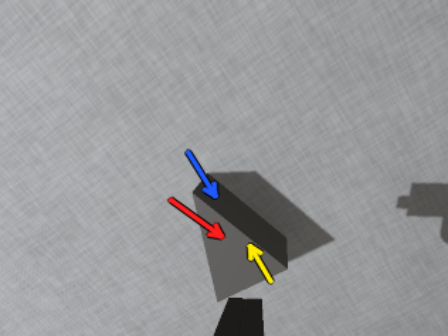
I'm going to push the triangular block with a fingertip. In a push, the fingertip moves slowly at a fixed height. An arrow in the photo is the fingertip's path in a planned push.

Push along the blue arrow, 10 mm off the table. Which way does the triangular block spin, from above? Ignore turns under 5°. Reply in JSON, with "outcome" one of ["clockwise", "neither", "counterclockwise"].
{"outcome": "neither"}
